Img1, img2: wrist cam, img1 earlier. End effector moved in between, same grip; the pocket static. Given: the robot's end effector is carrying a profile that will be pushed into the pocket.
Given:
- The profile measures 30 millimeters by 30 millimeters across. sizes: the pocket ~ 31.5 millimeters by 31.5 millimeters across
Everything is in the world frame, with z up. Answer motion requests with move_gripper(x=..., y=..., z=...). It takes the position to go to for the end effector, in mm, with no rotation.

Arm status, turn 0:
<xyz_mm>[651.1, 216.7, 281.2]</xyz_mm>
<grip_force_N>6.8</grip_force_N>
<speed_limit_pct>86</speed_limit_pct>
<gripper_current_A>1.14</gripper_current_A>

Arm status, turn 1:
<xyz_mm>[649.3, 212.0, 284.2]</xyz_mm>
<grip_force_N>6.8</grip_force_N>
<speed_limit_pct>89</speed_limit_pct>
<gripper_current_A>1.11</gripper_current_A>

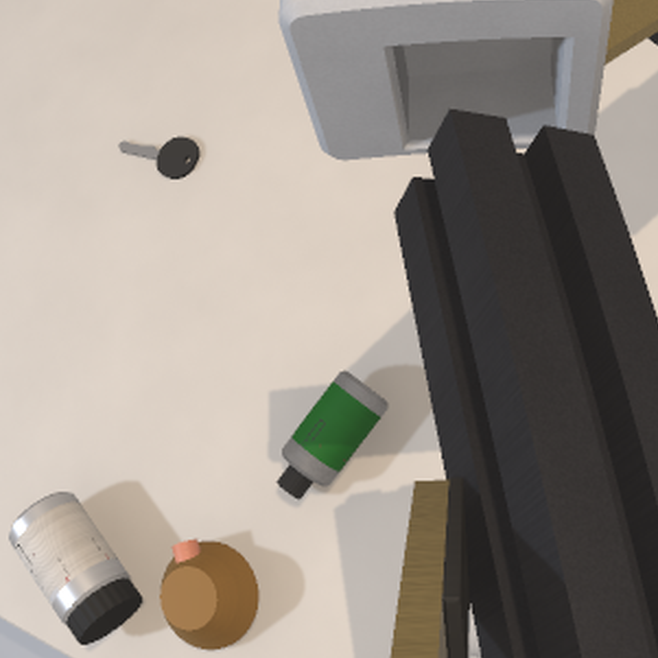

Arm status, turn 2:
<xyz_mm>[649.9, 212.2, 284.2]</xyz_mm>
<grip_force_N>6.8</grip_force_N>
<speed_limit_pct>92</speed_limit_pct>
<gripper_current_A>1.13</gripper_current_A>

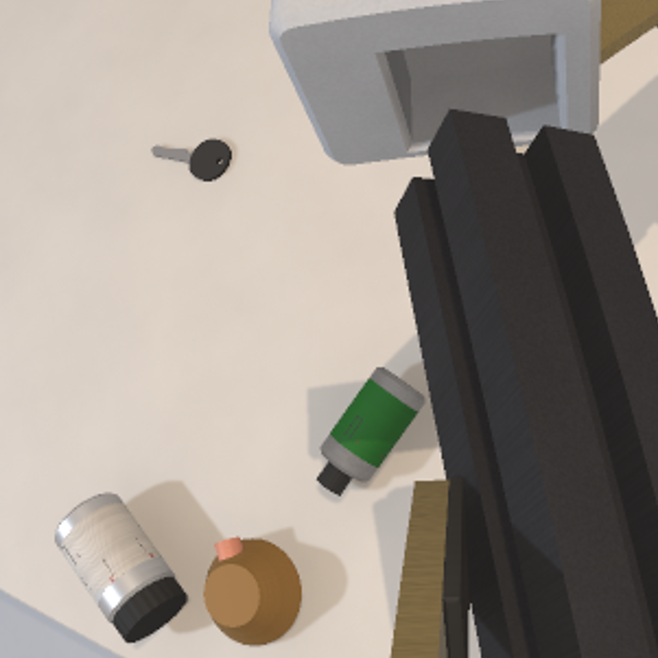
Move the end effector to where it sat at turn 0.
move_gripper(x=651.1, y=216.7, z=281.2)
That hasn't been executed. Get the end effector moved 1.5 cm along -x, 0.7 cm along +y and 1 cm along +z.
move_gripper(x=634.9, y=219.2, z=294.2)
